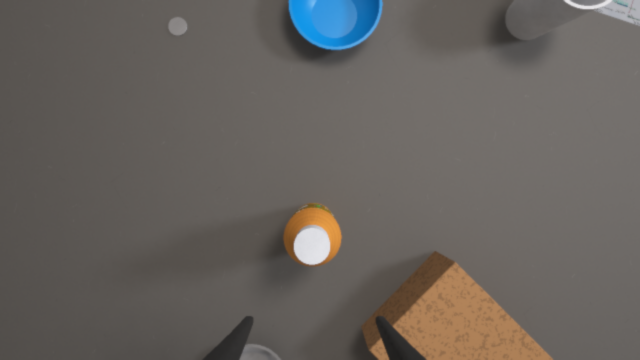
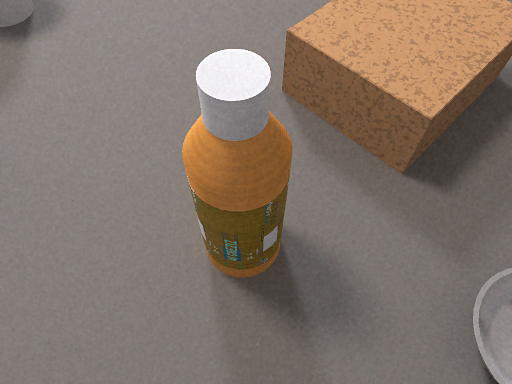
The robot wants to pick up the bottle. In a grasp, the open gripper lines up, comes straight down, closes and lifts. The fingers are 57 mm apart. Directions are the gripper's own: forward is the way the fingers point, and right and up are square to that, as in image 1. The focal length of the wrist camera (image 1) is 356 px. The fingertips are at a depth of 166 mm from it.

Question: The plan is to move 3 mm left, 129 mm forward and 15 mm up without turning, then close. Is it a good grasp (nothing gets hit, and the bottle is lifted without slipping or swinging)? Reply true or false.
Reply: true
